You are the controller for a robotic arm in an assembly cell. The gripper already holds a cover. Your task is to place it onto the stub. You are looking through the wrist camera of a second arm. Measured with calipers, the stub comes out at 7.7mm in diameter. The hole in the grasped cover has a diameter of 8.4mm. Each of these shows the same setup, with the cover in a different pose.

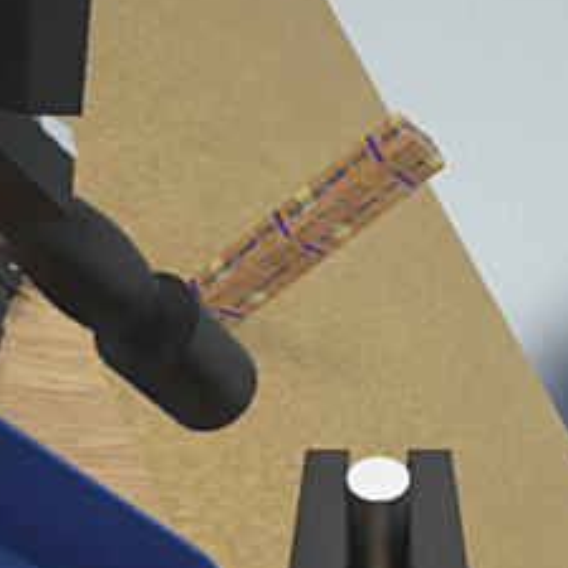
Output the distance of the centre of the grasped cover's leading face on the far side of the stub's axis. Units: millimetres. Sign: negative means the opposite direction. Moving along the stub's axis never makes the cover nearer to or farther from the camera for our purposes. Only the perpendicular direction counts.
15.9
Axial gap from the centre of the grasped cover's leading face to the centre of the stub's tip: 4.0 mm

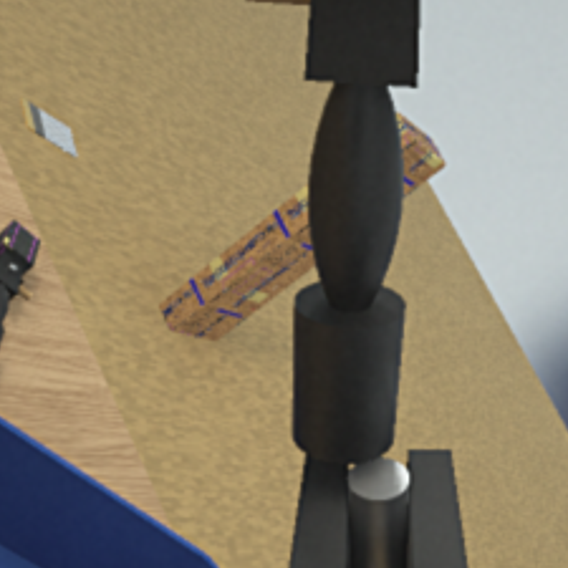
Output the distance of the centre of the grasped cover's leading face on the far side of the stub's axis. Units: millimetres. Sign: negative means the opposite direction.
6.1
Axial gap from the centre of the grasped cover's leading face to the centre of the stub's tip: 1.6 mm
